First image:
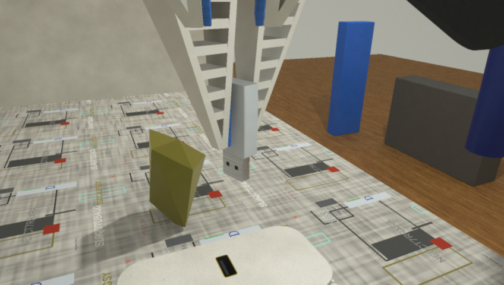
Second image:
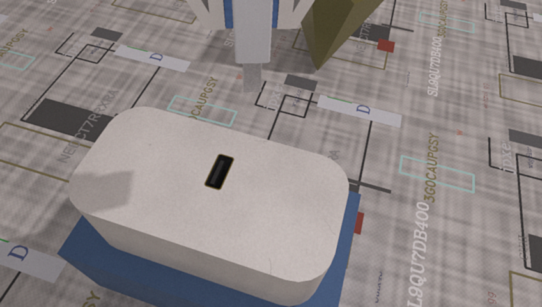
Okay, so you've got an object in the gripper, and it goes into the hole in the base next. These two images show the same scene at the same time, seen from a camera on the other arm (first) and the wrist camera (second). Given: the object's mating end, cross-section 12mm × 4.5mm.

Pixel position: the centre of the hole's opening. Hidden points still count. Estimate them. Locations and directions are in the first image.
(226, 265)
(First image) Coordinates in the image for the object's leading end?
(236, 176)
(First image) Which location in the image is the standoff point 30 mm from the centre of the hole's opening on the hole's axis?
(225, 207)
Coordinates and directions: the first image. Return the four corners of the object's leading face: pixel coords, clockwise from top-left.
(222, 173), (230, 169), (249, 179), (241, 182)
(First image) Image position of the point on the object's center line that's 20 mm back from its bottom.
(235, 132)
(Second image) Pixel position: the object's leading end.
(251, 75)
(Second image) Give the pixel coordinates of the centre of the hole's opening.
(219, 171)
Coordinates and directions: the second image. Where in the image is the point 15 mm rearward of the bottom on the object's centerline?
(251, 27)
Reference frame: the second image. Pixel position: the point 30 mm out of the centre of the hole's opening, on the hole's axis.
(211, 114)
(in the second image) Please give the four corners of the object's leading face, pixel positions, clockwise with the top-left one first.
(242, 59), (258, 59), (261, 92), (243, 93)
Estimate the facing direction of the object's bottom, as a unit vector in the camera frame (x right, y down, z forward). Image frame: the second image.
[-0.04, 0.55, 0.83]
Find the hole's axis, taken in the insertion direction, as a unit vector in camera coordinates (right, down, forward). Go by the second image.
[-0.04, 0.55, 0.83]
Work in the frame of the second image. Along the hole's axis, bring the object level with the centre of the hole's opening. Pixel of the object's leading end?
(251, 156)
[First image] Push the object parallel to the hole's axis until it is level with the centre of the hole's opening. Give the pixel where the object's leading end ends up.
(236, 248)
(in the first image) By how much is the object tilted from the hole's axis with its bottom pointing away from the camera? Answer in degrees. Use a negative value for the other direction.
0
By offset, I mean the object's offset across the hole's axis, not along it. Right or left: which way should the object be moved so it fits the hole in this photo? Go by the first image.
left
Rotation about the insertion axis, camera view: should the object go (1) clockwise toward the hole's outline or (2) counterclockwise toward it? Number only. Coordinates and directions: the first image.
1
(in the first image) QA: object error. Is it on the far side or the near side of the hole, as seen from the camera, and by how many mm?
Far side, 11.4 mm
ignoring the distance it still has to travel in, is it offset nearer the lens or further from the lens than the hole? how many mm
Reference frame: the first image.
further from the lens, 11.4 mm
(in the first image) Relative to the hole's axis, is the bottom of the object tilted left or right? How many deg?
0°
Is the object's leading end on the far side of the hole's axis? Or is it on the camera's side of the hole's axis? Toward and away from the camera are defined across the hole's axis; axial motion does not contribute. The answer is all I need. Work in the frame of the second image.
Far side
